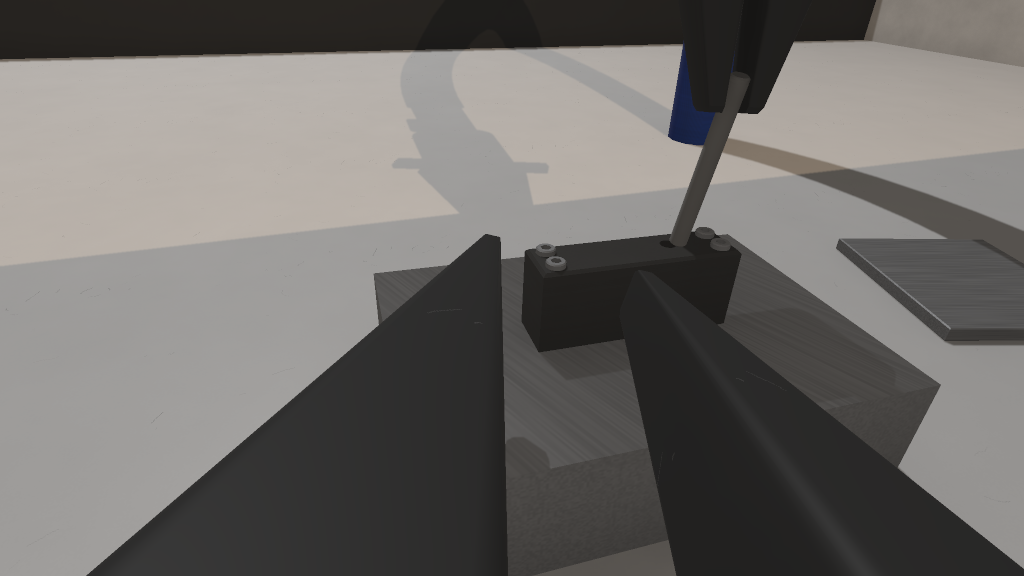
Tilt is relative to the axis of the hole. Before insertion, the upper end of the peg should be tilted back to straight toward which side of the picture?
Left
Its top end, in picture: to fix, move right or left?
left
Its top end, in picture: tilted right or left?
right
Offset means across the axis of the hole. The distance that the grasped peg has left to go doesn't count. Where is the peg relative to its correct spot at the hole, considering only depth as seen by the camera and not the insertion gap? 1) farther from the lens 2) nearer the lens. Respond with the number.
2
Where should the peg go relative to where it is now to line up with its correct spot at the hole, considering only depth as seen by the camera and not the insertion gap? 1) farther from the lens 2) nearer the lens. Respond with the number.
1
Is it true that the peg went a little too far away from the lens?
No
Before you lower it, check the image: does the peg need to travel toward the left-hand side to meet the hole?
Yes
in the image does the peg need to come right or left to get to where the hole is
left
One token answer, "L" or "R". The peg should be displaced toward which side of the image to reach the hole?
L
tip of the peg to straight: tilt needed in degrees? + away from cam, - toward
-8°
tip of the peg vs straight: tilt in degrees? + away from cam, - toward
+8°
